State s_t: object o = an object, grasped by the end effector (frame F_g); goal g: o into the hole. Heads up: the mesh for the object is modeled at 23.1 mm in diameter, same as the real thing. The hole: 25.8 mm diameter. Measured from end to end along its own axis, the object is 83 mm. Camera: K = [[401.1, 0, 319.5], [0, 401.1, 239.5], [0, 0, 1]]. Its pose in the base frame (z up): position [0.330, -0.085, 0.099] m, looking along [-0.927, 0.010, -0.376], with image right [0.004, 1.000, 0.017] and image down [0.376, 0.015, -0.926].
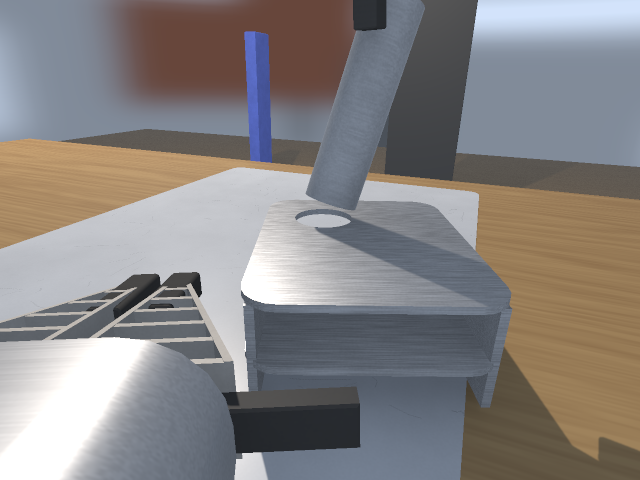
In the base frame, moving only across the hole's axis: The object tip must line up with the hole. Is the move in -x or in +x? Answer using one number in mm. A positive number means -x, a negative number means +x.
+2

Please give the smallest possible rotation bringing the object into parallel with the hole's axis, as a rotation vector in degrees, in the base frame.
[17, 8, 0]

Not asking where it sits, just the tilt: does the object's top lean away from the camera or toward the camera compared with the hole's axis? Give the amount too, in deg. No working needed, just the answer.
8° away

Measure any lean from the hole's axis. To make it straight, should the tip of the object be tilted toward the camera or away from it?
The tip should be tilted 8° away from the camera.

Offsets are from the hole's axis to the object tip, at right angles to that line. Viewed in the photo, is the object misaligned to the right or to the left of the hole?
Right

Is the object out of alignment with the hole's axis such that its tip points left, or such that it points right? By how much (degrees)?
17° left

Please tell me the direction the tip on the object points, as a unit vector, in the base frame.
[0.13, -0.29, -0.95]

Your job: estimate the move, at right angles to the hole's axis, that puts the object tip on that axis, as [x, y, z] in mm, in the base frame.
[-1.8, -2.8, 0.0]
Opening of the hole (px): (323,217)
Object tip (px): (330,201)
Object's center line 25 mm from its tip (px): (348,145)
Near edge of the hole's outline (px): (323,227)
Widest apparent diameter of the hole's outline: 57 px
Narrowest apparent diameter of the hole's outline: 18 px
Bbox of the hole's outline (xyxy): [295, 209, 352, 227]
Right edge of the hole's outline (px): (352,218)
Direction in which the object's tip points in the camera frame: [-0.31, 0.92, 0.23]
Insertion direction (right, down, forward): [-0.02, 0.93, 0.38]
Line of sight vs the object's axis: 82°
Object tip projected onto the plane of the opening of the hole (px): (330,219)
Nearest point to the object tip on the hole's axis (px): (324,200)
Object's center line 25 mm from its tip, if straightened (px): (332,143)
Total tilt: 19°
